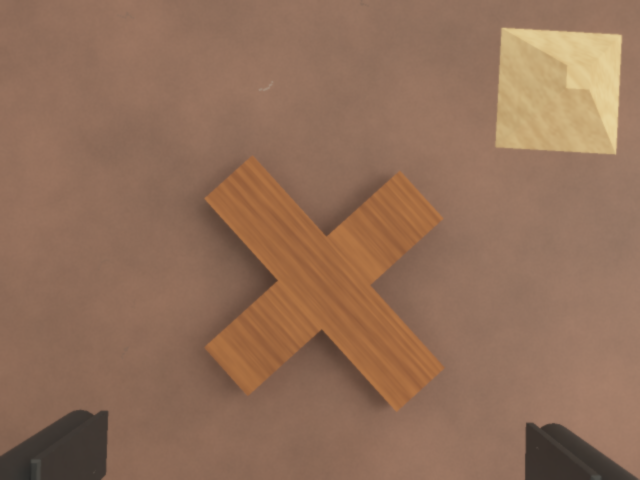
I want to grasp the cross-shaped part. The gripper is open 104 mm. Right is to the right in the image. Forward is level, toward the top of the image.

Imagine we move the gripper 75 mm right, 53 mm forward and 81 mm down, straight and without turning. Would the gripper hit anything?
Yes

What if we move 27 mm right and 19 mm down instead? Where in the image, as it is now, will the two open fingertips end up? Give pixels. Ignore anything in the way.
(227, 420) and (597, 430)

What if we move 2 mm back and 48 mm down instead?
(159, 403) and (476, 412)

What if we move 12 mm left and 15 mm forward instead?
(60, 382) and (475, 394)

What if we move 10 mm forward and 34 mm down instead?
(147, 373) and (487, 383)

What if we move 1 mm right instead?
(110, 442) and (527, 454)

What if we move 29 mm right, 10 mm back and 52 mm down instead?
(248, 425) and (559, 434)

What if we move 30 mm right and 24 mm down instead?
(241, 416) and (600, 426)
